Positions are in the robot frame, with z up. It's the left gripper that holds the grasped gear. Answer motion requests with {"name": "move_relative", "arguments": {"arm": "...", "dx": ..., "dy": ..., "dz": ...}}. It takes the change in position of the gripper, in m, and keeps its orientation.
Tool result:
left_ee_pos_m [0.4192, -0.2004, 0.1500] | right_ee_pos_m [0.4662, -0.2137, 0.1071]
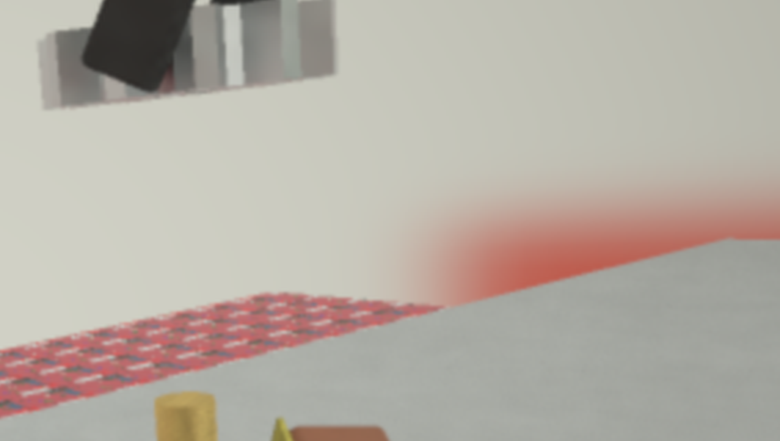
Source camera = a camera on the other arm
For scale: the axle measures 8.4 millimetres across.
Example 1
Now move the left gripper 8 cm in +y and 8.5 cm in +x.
{"name": "move_relative", "arguments": {"arm": "left", "dx": 0.0850, "dy": 0.0800, "dz": 0.0000}}
